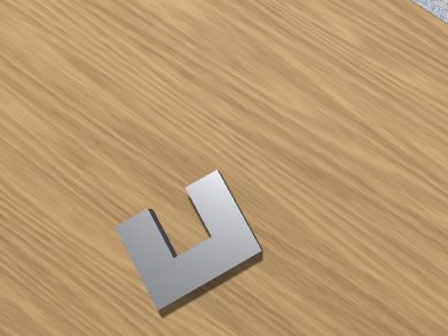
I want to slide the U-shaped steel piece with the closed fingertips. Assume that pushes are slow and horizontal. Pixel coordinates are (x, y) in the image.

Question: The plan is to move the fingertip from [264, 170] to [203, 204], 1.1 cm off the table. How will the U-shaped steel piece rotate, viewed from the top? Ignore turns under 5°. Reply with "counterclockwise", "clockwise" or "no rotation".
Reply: counterclockwise
